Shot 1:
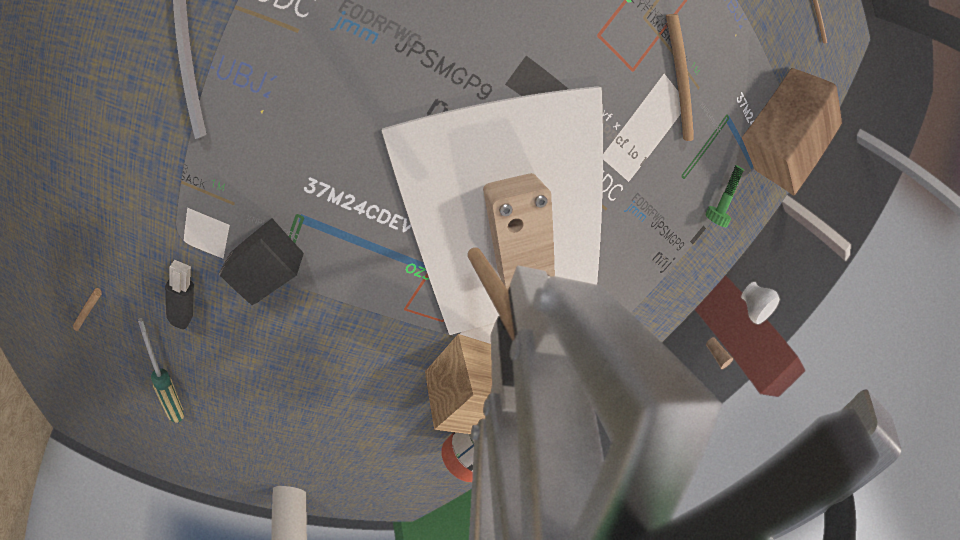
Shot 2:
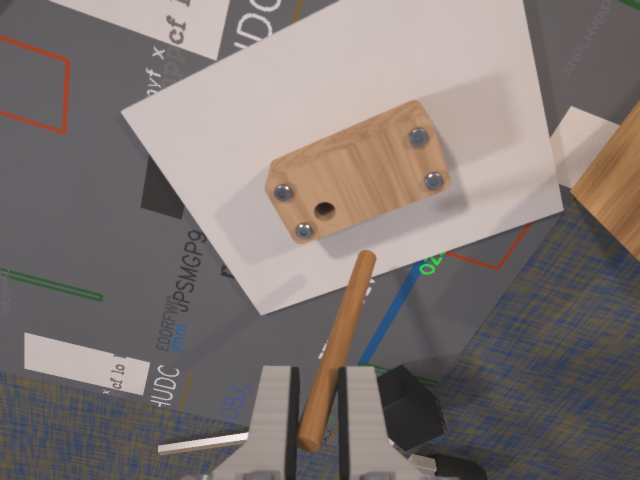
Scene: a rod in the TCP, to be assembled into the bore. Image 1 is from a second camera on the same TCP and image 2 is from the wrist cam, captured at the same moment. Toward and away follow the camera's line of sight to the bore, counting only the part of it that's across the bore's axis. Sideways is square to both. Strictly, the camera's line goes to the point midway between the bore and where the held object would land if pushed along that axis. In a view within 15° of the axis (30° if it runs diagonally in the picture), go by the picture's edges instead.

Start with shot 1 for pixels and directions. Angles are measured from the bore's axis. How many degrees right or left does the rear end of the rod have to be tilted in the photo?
5.9° left.

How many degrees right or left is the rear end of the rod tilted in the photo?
5.9° right.

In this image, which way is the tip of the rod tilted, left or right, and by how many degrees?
Left, 5.9 degrees

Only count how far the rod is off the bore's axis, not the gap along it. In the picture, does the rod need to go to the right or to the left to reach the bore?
It needs to go to the right.

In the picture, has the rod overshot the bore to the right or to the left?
It has overshot to the left.

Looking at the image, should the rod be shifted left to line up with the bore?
No

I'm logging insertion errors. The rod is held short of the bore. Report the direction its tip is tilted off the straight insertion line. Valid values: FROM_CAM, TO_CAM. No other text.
FROM_CAM

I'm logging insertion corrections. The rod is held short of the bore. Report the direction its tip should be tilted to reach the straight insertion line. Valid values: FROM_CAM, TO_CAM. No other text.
TO_CAM

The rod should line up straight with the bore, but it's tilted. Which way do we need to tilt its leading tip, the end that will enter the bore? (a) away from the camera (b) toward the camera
b

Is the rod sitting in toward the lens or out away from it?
out
